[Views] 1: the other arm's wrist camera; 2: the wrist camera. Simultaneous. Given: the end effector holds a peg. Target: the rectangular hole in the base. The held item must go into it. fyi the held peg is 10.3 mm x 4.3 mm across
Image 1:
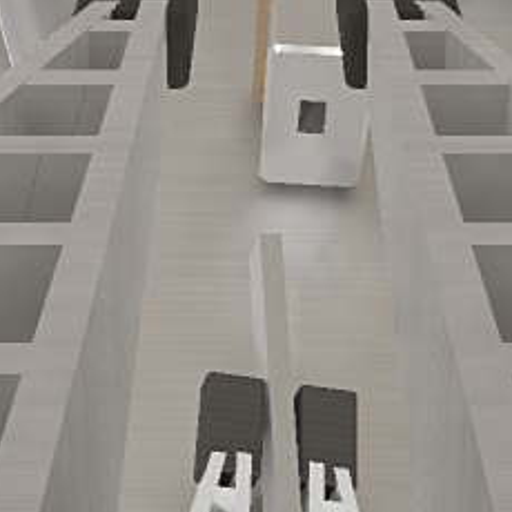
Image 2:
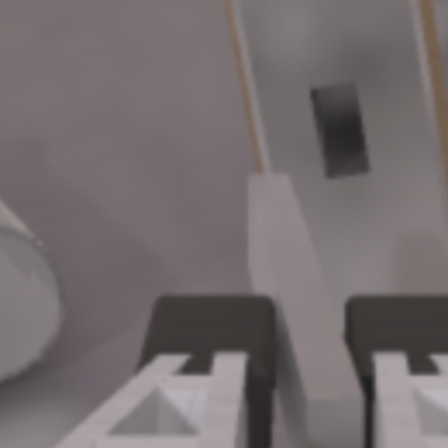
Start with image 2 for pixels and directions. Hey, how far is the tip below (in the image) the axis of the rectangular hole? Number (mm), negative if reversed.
1.9
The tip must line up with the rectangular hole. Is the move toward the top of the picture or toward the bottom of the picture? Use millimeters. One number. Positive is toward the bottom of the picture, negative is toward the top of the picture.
-1.9
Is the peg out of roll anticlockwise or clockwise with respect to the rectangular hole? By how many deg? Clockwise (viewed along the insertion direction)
Clockwise, 10°
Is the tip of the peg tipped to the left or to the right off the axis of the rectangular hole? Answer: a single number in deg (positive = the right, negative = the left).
-7
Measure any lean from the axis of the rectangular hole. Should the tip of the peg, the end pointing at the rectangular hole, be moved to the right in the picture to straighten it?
Yes
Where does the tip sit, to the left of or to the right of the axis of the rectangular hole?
Left
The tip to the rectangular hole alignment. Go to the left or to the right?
Right
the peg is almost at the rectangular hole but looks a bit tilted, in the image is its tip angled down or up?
its tip is angled up.
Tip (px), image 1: [265, 245]
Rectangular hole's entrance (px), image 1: [312, 117]
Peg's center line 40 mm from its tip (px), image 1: [278, 457]
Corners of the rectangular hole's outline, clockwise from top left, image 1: [300, 100], [328, 101], [324, 134], [297, 132]
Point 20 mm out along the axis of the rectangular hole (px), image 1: [309, 201]
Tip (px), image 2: [268, 220]
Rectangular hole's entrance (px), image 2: [340, 131]
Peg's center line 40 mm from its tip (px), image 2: [315, 390]
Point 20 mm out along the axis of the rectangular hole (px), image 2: [343, 176]
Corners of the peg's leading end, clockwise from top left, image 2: [247, 174], [288, 173], [288, 264], [248, 266]
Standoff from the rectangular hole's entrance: 30.1 mm
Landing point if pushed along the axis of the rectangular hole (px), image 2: [274, 146]
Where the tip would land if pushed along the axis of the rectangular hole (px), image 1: [272, 116]
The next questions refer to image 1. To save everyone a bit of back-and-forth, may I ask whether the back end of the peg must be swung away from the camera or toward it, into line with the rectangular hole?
Toward
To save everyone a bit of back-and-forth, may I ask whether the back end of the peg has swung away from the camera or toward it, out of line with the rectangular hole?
Away
